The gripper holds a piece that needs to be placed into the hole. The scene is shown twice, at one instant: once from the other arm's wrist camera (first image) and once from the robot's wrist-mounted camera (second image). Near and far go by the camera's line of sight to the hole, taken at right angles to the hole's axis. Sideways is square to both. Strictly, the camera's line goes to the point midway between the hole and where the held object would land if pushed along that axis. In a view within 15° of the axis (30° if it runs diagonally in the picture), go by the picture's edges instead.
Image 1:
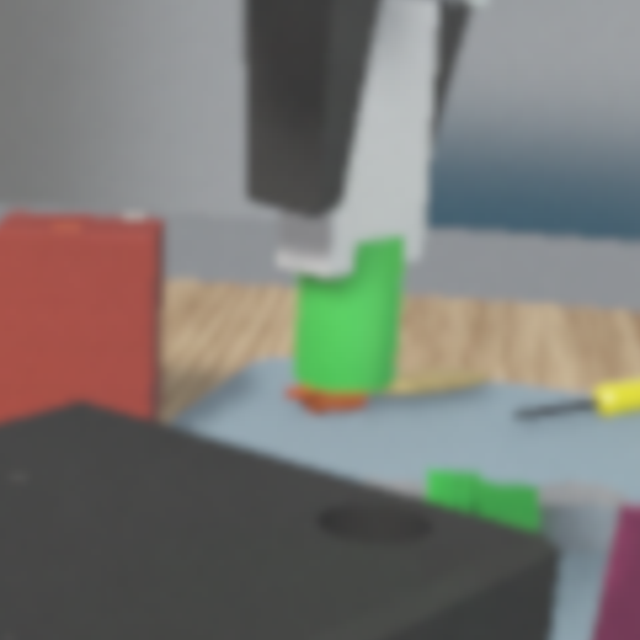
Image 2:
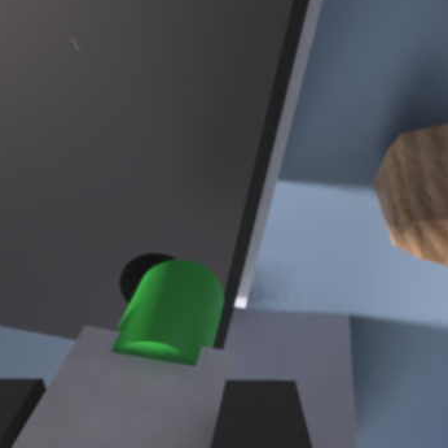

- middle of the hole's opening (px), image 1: [374, 523]
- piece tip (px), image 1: [343, 380]
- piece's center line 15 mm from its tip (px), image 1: [352, 236]
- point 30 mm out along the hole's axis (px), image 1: [393, 227]
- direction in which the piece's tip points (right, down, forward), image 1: [-0.03, 0.96, 0.27]
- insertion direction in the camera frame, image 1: [-0.02, 0.96, 0.29]
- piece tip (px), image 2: [182, 293]
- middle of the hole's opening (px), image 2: [158, 286]
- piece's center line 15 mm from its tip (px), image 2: [149, 380]
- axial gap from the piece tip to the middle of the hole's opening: 12 mm
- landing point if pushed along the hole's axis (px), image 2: [202, 245]
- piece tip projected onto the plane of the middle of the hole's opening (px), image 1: [337, 490]
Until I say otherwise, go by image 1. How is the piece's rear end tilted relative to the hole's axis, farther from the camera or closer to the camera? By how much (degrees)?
1° farther
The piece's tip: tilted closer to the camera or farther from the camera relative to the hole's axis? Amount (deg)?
1° closer
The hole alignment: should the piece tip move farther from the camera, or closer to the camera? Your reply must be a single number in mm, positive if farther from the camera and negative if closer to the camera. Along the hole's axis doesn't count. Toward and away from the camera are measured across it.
-9
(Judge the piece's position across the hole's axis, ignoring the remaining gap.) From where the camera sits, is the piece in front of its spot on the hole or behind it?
behind
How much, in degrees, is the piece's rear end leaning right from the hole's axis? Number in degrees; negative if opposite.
+1
